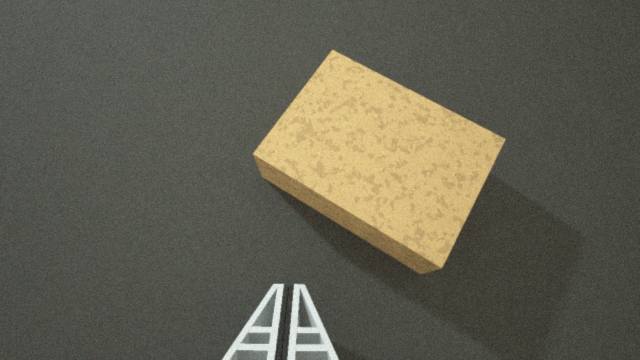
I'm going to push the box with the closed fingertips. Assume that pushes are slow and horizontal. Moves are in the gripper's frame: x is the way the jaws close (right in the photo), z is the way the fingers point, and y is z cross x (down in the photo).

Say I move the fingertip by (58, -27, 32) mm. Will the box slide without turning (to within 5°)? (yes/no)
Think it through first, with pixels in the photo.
The push goes from (289, 296) to (427, 194).
In the photo, it goes mostly right.
The center of mass is at (375, 159).
The push's line passes below the center of mass.
Pushing right, below the center of mass, turns it counterclockwise.
Answer: no
